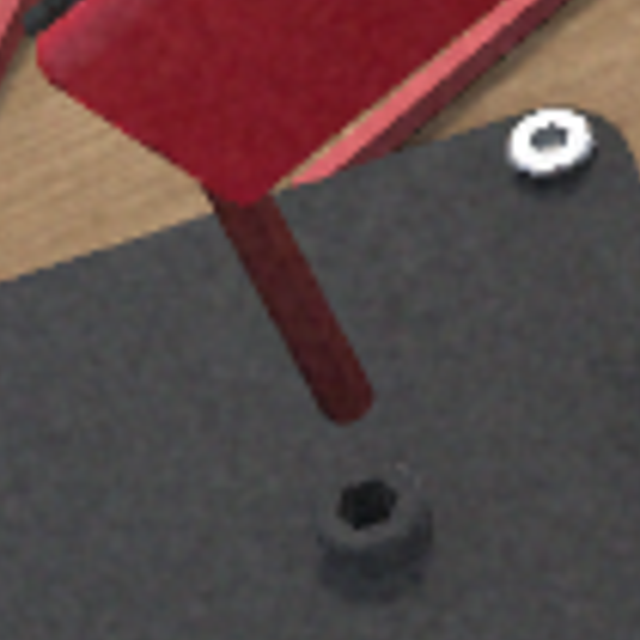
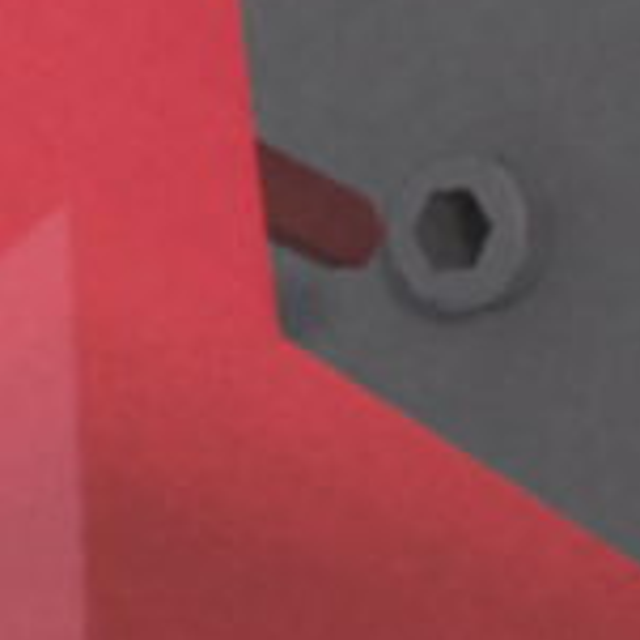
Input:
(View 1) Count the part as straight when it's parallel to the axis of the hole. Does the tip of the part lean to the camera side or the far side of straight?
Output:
It leans to the camera side, by 9°.
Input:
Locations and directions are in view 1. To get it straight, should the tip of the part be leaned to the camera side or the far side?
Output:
Lean it 9° to the far side.
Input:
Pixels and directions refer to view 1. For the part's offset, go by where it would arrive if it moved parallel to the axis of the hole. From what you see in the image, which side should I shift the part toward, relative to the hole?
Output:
The left
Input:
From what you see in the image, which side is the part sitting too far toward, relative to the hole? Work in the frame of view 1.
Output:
The right
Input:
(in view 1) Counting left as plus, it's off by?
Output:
-1 mm
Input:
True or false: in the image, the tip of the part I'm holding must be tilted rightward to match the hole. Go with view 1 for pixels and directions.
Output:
False
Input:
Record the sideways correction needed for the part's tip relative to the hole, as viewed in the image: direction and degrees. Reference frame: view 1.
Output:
Left, 7°
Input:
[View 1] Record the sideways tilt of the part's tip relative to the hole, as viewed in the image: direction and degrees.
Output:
Right, 7°
